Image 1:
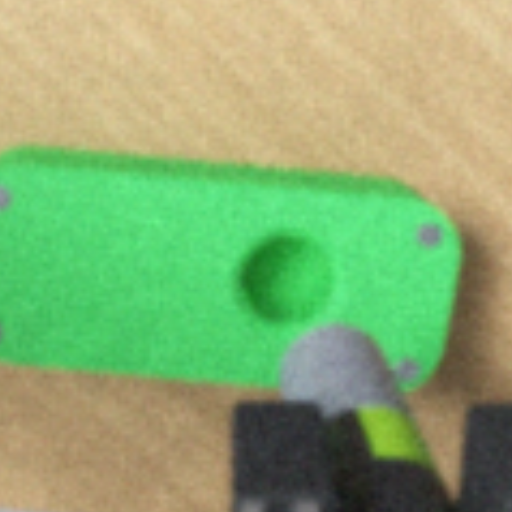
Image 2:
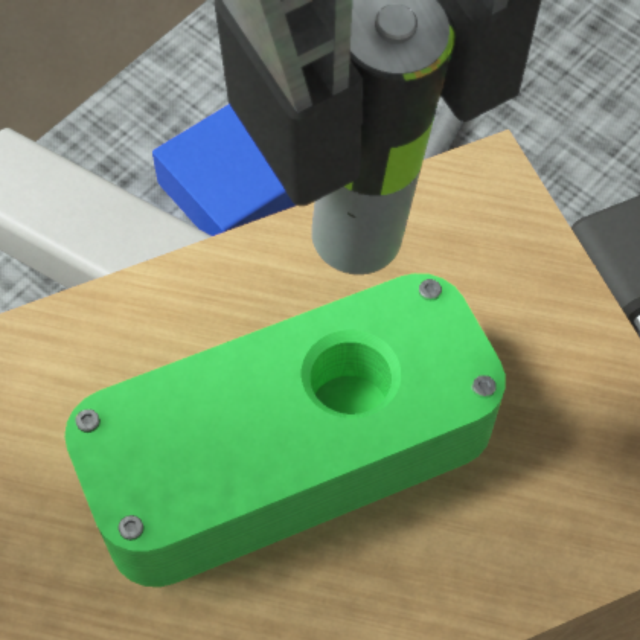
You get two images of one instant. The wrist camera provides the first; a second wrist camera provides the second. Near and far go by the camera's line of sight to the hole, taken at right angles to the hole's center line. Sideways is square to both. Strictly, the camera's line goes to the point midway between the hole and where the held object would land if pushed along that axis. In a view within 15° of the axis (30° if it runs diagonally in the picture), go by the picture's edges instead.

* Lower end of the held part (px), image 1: [332, 371]
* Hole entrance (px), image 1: [289, 283]
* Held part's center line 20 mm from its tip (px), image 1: [360, 444]
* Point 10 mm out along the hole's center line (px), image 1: [297, 300]
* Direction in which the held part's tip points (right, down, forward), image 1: [0.00, -0.41, 0.91]
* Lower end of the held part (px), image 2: [356, 235]
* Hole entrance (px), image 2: [351, 373]
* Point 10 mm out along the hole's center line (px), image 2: [352, 347]
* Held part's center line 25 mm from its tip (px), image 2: [373, 145]
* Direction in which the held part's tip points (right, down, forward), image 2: [-0.06, 0.32, 0.94]
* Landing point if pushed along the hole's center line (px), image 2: [349, 371]
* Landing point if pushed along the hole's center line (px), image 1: [289, 281]
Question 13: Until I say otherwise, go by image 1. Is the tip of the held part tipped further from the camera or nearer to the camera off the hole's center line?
Nearer
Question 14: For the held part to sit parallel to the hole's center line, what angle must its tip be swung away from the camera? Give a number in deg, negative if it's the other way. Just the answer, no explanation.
6
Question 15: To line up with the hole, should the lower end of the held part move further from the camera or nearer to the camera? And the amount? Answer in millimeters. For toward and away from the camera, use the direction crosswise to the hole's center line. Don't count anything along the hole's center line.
0.4 mm further
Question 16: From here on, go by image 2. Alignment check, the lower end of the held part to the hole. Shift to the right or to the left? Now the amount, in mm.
0.2 mm right
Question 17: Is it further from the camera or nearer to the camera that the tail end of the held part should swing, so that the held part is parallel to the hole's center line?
Further
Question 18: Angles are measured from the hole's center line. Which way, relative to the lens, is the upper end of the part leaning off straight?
Toward the lens
